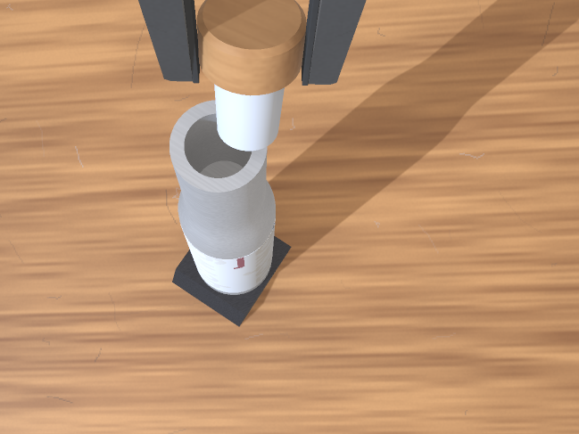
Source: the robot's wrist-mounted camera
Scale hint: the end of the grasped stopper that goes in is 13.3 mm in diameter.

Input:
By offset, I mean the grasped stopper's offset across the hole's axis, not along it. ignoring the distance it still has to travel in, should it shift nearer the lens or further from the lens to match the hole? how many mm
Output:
nearer the lens, 2.4 mm

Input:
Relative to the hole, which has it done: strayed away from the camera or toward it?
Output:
away

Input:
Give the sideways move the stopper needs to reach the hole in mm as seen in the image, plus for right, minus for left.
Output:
-6.3 mm

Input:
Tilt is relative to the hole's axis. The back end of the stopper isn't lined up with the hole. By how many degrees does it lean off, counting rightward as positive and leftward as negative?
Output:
+4°

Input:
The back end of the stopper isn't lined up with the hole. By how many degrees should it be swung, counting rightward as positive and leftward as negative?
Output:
-4°

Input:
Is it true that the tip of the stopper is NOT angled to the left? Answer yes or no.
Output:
no

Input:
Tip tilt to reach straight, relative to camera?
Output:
19° away from the camera.

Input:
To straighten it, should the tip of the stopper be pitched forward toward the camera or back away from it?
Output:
The tip should be pitched back away from the camera.
